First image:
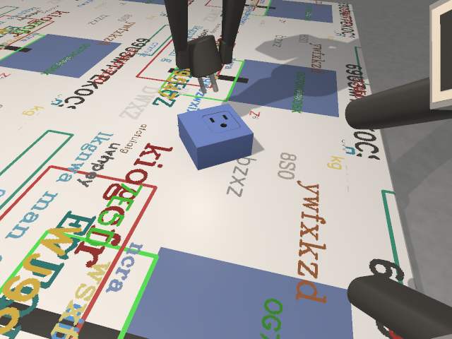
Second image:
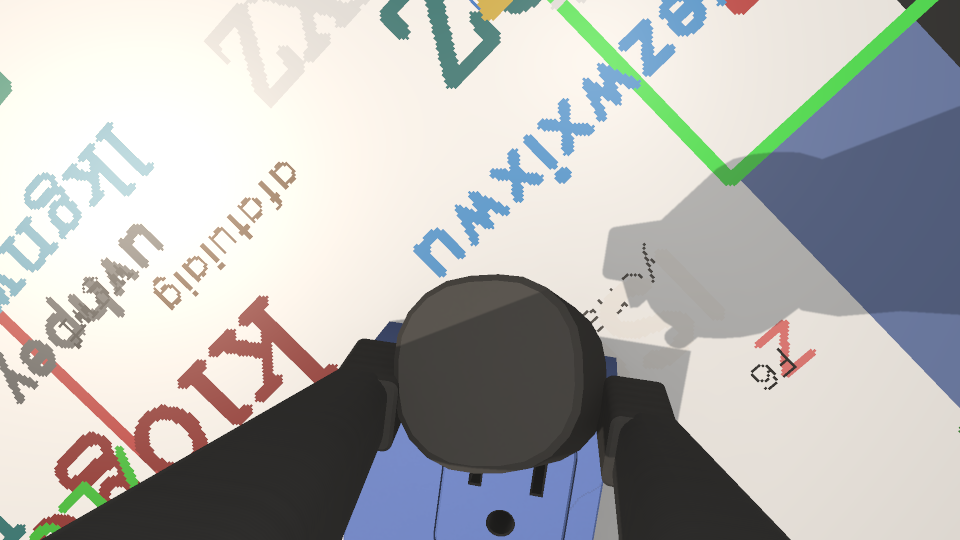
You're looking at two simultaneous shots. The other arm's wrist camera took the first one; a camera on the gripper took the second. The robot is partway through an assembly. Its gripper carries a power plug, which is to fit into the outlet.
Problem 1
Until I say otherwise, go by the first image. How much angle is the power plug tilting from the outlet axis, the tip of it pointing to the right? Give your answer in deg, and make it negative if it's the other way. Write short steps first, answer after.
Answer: Tip at [212, 90]
30 mm back along its center line: [203, 58]
If it were straight, that would be at [212, 59]
The difference has a component of 10.1 px to the left
At about 1.16 px/mm, that's 10.1 / 1.16 = 8.7 mm
Its tail end leans asin(8.7 / 30) = 17° that way, so its tip points to the right
Final answer: 17
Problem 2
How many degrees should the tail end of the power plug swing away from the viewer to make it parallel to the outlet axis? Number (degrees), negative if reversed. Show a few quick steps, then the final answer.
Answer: If it were straight, the power plug would be seen about 61° from end-on
It's seen about 75° from end-on
Its tail end leans 75 - 61 = 14° away from the viewer, so its tip points toward the viewer
Final answer: -14
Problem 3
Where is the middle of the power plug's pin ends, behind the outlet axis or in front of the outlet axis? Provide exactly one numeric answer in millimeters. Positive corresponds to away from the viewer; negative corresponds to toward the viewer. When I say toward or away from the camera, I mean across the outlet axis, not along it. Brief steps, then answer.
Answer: The first image: tip at [212, 90], outlet at [221, 121]
The second image: tip at [544, 383], outlet at [504, 497]
Let g be the gap along the axis, d the offset away from the first image's camera, and s the offset to the right in the first image
s ≈ -7.6 mm
In the first image it looks 27.8 mm out along the axis: 0.82 g + 0.57 d + 0.01 s = 27.8
In the second image it looks -21.5 mm out along the axis: 0.43 g - 0.85 d + 0.3 s = -21.5
Solving: g = 13.5 mm, d = 29.5 mm
Final answer: 29.5
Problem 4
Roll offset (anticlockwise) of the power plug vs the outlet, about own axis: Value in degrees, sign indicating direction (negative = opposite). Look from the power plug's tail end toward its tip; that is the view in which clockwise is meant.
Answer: 12
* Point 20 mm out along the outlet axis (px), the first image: [221, 101]
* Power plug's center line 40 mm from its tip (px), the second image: [493, 374]
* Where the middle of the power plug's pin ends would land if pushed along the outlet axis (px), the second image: [548, 361]
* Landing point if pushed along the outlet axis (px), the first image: [212, 103]
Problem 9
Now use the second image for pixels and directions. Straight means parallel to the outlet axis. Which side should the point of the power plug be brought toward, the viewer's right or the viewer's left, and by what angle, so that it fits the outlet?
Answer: The viewer's left, 11°
